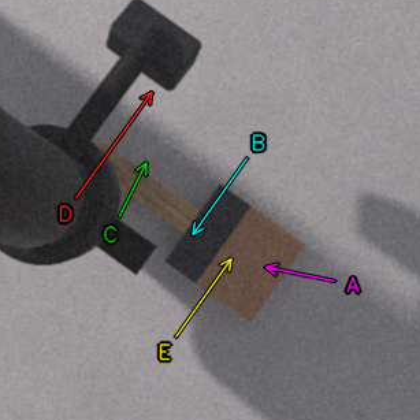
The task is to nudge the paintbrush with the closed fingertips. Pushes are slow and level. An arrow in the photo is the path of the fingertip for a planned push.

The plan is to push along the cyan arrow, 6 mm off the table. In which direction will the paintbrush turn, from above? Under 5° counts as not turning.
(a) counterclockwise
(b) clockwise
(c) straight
c
